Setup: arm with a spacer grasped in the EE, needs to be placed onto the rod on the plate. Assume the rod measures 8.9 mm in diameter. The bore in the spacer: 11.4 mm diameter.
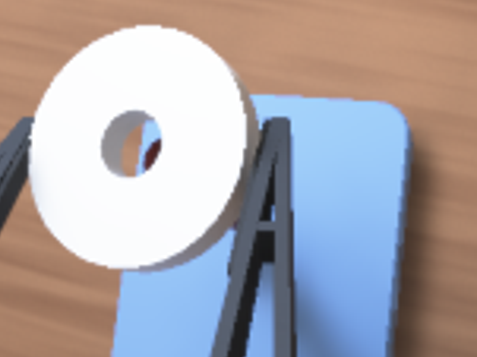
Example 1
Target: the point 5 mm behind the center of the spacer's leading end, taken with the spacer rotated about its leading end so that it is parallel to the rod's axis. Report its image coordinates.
(139, 146)

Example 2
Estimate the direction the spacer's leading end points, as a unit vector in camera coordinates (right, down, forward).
[0.17, 0.26, 0.95]

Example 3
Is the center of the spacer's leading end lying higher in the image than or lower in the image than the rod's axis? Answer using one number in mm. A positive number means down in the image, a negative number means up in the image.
-0.4

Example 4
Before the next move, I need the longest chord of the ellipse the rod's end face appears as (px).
53 px

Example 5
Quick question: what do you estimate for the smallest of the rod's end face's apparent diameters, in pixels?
48 px

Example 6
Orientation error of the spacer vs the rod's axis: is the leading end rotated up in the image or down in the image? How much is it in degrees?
0°

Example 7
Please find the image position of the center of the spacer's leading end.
(150, 154)

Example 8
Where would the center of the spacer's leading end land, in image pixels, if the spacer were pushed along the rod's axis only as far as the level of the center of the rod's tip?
(158, 159)

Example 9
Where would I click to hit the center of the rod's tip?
(167, 161)

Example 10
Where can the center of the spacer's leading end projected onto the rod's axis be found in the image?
(159, 156)
